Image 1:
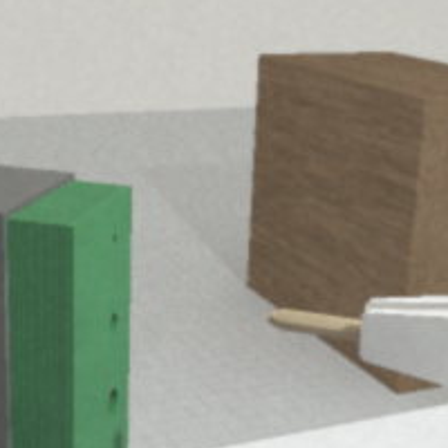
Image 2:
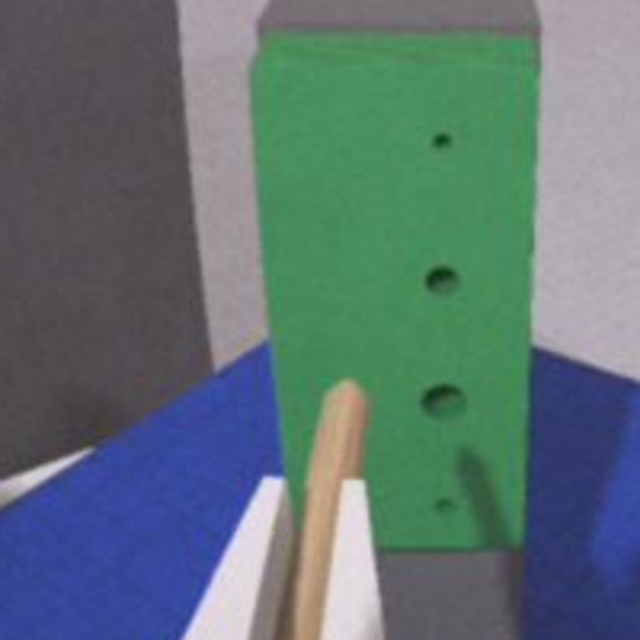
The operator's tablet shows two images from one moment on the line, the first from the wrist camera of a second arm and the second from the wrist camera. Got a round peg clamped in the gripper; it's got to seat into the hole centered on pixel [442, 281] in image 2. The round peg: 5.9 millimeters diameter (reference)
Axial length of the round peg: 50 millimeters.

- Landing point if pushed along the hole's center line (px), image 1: [100, 295]
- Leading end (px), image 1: [269, 317]
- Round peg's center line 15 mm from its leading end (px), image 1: [322, 325]
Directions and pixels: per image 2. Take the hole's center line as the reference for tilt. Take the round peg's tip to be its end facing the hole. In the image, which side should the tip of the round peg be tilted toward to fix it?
Left
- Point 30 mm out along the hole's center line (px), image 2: [442, 380]
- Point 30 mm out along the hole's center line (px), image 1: [208, 335]
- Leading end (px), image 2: [349, 388]
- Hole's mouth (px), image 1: [113, 322]
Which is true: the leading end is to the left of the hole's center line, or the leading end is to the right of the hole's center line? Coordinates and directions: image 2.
Left
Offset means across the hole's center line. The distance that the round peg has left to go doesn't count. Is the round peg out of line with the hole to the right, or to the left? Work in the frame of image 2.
left
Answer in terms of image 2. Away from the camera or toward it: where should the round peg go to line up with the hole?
Away from it
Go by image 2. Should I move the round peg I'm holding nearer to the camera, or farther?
I should move it farther.
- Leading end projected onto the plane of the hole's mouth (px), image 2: [372, 215]
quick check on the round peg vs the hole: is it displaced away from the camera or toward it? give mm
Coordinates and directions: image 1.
toward the camera, 15.9 mm
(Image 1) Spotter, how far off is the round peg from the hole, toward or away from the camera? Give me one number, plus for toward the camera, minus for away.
+15.9 mm
